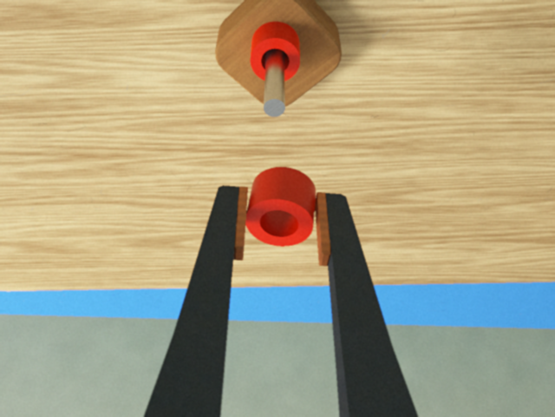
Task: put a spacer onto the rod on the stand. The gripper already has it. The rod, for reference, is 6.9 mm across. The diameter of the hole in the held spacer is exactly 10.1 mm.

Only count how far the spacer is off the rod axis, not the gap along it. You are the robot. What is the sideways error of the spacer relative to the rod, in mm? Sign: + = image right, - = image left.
+3 mm
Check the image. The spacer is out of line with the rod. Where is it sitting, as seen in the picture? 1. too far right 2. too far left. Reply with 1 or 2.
1
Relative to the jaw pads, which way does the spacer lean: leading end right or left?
Right
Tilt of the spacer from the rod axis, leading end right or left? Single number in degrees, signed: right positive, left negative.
+6
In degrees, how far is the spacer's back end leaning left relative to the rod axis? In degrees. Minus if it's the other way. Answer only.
+6
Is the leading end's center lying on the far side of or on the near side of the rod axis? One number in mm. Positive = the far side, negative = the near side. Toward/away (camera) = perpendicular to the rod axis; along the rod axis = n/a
+2
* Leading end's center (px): (283, 190)
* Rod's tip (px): (274, 108)
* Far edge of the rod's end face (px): (274, 116)
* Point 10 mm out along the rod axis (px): (274, 127)
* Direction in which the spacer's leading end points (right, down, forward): [0.11, -0.71, 0.70]
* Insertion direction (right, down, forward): [0.01, -0.72, 0.70]
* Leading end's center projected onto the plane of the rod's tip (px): (283, 113)
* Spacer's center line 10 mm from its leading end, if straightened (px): (284, 217)
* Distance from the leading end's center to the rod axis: 4 mm
